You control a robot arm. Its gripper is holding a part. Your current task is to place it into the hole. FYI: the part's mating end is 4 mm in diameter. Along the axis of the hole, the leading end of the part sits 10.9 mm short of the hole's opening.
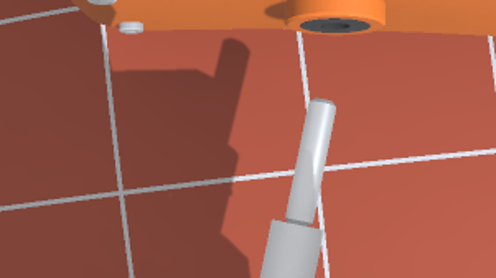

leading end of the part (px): (323, 100)
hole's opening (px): (335, 25)
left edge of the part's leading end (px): (313, 98)
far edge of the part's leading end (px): (323, 102)
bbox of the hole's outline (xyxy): [320, 22, 350, 28]
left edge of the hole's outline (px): (320, 25)
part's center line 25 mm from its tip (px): (288, 273)
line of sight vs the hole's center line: 78.1 degrees
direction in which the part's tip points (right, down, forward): [0.20, -0.98, -0.04]
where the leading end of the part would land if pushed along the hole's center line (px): (323, 25)
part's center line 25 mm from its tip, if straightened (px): (322, 275)

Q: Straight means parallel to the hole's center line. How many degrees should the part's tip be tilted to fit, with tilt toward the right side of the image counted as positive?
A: -11.1°

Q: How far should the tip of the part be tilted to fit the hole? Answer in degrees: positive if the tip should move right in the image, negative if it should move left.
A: -11.1°

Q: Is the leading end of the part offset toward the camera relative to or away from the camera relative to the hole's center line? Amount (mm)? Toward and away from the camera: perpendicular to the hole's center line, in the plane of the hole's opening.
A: 0 mm

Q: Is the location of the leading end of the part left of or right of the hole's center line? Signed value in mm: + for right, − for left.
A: -2
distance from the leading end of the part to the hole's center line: 2 mm
